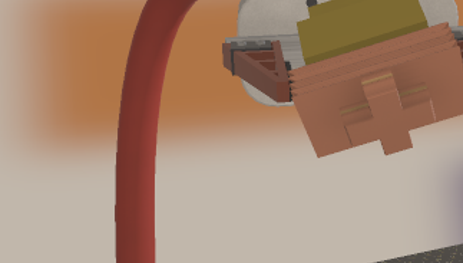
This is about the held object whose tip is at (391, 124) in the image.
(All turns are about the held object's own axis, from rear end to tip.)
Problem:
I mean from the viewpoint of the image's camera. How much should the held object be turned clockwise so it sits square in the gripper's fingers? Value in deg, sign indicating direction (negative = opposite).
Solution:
+17
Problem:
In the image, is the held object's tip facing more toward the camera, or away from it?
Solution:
Toward
